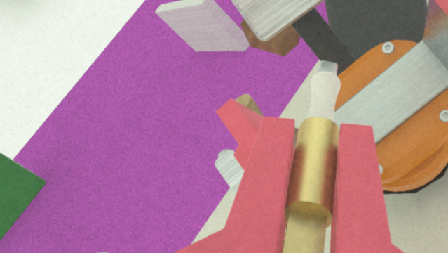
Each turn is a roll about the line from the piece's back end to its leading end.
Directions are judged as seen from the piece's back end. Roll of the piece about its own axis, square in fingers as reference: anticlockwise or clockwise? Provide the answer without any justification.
Clockwise
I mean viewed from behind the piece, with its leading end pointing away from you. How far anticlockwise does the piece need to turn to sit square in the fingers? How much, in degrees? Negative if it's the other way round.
+6
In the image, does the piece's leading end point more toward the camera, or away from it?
Away
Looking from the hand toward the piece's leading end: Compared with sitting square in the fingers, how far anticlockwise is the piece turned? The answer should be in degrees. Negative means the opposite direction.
-6
